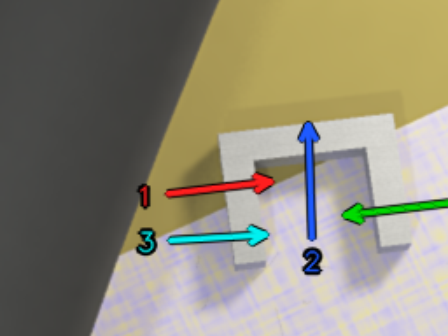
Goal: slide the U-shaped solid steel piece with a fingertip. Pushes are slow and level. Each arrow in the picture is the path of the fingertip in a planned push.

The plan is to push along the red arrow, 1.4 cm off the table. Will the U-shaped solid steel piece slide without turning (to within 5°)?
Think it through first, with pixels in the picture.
The push goes from (168, 193) to (270, 181).
In the picture, it goes mostly right.
The center of mass is at (311, 177).
The push's line passes through the center of mass.
Pushing right, through the center of mass, slides it with almost no turn.
Answer: Yes
